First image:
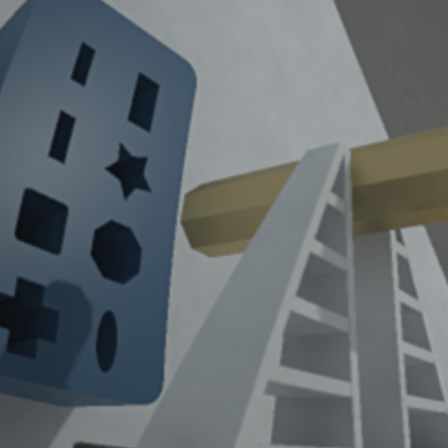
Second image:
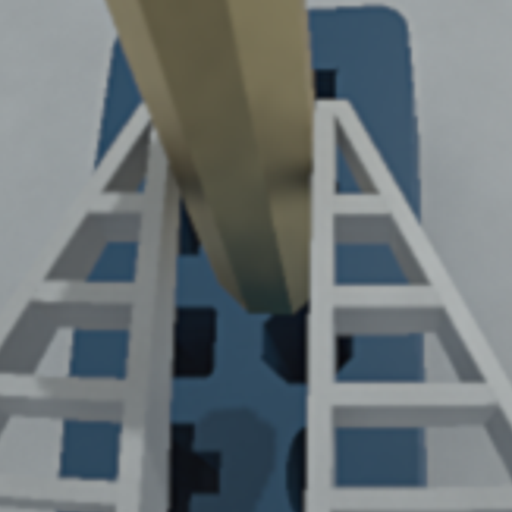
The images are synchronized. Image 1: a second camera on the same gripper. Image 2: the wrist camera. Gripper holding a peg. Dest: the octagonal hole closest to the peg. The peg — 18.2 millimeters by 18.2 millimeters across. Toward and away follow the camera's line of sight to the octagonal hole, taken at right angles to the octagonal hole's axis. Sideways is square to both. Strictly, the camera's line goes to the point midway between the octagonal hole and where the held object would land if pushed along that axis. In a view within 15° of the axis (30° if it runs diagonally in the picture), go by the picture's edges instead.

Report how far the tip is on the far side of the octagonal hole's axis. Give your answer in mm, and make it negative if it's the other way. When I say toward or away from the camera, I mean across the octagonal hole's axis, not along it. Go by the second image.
0

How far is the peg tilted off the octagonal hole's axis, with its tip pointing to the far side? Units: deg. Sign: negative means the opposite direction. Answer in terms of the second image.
+6

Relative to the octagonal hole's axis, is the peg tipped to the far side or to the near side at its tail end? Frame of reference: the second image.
Near side

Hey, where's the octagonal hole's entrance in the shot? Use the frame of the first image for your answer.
x=117, y=252

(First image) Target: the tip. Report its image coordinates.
x=205, y=220

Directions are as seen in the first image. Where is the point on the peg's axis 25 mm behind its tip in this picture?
x=281, y=206

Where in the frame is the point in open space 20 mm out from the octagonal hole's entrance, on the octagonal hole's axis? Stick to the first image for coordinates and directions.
x=154, y=238

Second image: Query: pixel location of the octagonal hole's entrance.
x=307, y=340

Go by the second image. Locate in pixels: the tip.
x=272, y=262

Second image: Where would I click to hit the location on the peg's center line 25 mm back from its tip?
x=259, y=207

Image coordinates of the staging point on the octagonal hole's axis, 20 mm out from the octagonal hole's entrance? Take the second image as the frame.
x=292, y=306

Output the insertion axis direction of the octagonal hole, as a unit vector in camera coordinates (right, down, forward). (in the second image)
[0.10, 0.50, 0.86]

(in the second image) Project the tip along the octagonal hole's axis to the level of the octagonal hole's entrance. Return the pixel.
x=307, y=342

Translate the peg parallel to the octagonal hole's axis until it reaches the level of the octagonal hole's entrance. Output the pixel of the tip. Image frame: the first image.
x=117, y=253
